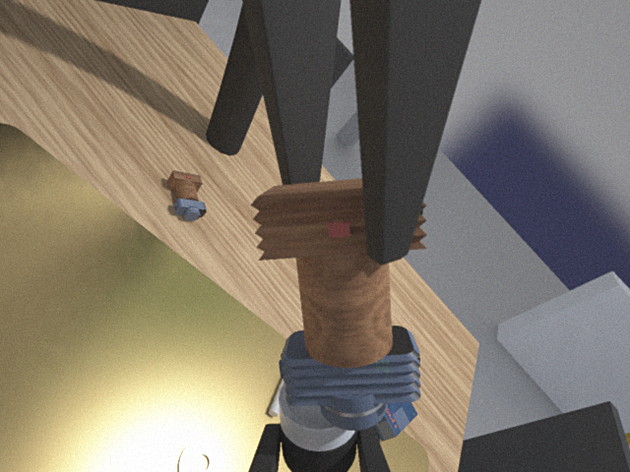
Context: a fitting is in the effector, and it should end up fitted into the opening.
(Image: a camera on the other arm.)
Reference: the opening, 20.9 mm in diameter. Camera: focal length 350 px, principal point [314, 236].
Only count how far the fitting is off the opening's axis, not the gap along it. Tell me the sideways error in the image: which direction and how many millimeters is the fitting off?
Right, 10.5 mm
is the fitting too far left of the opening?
no
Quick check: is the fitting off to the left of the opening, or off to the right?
It's off to the right.
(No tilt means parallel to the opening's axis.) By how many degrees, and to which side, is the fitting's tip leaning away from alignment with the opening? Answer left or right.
5 degrees, right
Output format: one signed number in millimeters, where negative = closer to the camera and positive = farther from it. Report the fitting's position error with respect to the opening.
-5.2
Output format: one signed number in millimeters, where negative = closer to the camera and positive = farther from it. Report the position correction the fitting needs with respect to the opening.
5.2
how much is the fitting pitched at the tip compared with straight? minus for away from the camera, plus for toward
+8°
